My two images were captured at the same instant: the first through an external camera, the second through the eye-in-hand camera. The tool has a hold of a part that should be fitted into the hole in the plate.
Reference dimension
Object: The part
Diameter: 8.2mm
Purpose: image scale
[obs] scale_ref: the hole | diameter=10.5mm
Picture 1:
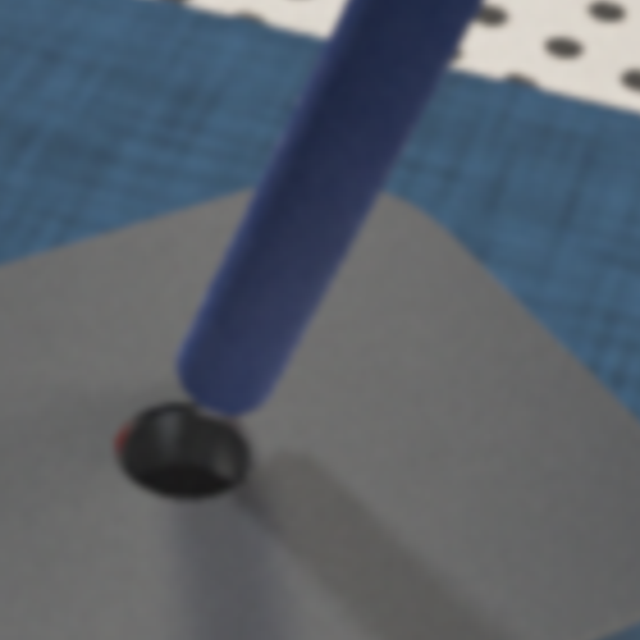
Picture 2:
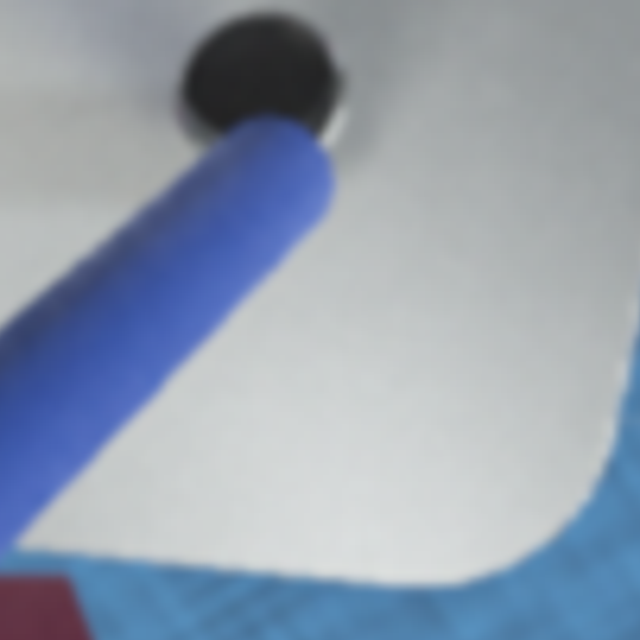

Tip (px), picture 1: [226, 370]
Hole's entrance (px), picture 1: [186, 450]
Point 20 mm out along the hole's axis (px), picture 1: [201, 252]
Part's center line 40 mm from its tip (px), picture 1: [372, 83]
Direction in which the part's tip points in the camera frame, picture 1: [-0.31, 0.56, 0.77]
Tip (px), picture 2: [272, 180]
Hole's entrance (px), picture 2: [261, 94]
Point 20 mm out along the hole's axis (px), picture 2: [291, 199]
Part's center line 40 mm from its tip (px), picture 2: [43, 395]
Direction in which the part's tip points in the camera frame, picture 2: [0.37, -0.32, 0.87]
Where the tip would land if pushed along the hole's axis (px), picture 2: [263, 147]
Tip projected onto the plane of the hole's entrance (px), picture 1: [221, 431]
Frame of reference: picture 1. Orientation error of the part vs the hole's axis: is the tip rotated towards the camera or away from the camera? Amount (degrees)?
Away, 19 degrees
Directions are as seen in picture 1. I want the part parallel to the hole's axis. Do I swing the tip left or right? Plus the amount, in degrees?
Right, 12 degrees
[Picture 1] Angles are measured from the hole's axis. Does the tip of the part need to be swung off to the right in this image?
Yes.
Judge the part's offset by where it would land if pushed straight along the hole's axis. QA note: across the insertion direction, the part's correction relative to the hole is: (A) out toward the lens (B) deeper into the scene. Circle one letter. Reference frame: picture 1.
A
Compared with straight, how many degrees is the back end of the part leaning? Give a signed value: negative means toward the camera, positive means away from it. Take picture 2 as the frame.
-9°
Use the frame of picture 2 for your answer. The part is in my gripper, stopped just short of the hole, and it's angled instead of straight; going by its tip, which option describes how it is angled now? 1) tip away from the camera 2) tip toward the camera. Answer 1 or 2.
1
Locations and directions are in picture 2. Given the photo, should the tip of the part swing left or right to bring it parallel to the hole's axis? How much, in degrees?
Left, 20 degrees
